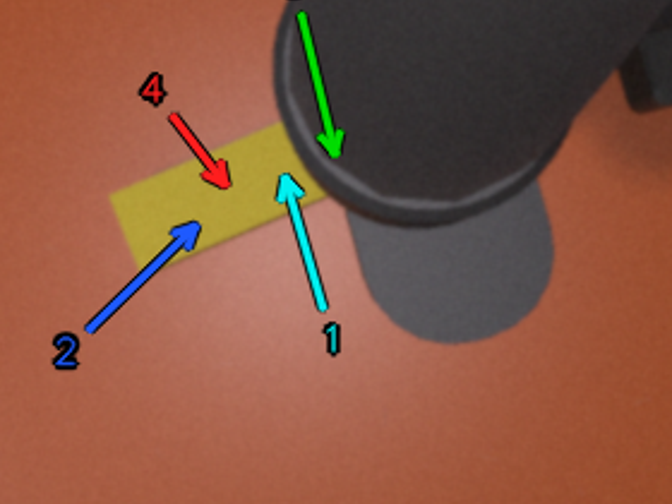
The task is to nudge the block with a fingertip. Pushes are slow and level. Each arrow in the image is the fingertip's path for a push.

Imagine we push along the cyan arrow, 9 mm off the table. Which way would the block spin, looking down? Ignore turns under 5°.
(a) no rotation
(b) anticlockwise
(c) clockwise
b
